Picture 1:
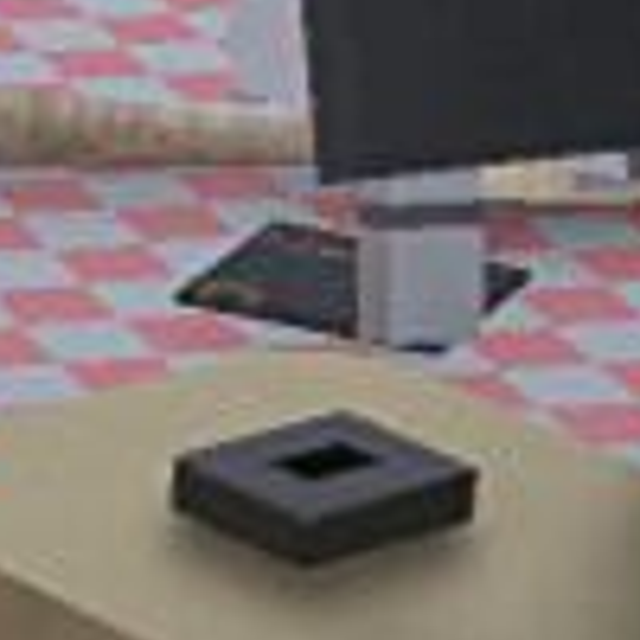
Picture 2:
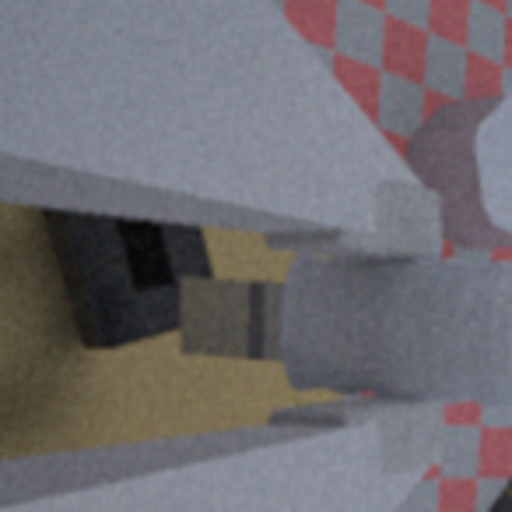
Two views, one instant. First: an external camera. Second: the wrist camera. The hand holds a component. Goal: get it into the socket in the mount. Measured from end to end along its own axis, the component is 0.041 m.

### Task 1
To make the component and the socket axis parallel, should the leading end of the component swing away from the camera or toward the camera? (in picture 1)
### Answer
away
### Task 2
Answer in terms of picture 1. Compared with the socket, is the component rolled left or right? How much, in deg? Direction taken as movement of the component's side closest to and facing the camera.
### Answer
left, 15°
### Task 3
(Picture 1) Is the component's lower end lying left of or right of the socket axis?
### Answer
right
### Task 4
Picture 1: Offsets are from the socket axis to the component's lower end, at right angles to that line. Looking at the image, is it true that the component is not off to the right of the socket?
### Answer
No
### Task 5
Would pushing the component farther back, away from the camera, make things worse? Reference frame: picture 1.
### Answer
Yes
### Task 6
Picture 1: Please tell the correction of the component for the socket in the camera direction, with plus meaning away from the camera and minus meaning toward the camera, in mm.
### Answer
-3.9 mm
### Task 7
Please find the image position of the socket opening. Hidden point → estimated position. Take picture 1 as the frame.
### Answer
[325, 462]
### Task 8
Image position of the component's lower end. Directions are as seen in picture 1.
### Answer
[418, 340]
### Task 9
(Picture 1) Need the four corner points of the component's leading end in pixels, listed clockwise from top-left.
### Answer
[359, 340], [447, 335], [478, 340], [390, 344]
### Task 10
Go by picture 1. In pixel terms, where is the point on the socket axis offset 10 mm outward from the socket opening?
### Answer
[336, 346]
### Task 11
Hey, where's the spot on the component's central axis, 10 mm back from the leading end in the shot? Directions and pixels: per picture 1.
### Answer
[420, 216]
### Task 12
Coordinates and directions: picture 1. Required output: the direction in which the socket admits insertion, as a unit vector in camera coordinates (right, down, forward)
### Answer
[0.00, 0.91, 0.42]
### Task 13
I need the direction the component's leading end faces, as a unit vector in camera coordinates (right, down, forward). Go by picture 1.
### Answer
[0.02, 0.99, 0.16]
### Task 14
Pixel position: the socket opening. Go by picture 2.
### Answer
[146, 252]
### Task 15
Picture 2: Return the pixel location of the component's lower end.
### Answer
[196, 315]
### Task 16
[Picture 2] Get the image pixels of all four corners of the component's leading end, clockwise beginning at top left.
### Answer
[181, 279], [212, 280], [211, 350], [180, 351]
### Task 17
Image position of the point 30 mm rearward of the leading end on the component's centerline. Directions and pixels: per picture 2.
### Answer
[429, 330]
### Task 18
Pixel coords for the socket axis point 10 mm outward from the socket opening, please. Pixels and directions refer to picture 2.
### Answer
[196, 248]
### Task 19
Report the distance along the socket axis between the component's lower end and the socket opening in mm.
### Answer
9.7 mm
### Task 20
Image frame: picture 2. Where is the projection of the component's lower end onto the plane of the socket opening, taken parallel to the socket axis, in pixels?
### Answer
[148, 316]
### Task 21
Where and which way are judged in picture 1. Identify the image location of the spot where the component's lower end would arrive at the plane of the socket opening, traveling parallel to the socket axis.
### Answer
[407, 451]
